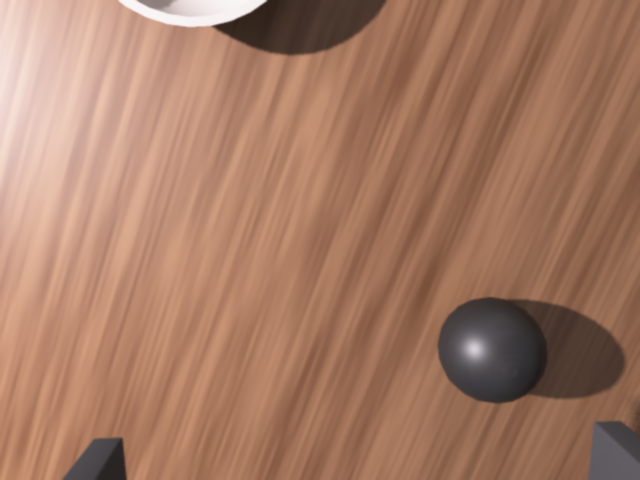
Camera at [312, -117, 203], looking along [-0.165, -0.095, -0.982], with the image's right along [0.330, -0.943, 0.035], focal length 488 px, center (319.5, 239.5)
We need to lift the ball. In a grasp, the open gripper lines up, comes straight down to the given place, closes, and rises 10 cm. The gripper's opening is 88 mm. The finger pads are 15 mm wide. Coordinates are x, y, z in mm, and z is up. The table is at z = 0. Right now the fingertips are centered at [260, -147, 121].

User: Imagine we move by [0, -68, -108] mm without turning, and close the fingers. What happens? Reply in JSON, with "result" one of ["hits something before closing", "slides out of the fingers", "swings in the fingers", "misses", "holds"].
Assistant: {"result": "holds"}

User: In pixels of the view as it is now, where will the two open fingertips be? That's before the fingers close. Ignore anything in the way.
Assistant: [377, 346] and [584, 340]

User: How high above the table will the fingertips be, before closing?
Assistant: 12 mm
